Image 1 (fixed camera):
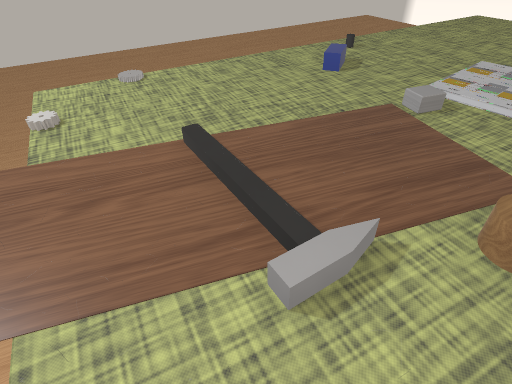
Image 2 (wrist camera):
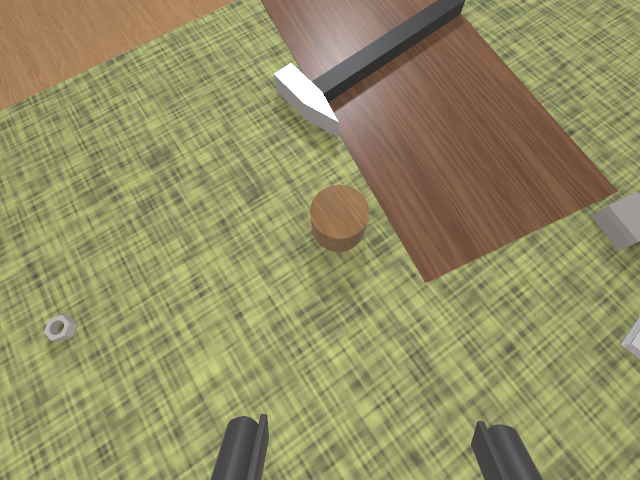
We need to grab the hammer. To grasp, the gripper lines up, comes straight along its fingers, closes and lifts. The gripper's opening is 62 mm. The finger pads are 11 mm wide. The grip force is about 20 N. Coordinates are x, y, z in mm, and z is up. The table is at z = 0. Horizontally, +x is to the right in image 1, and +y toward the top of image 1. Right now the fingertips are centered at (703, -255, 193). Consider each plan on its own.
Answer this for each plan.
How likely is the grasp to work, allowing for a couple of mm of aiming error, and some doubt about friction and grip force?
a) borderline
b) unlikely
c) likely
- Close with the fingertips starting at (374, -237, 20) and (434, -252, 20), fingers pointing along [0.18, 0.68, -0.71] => b
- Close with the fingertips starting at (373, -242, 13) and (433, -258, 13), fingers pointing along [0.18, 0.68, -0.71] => a
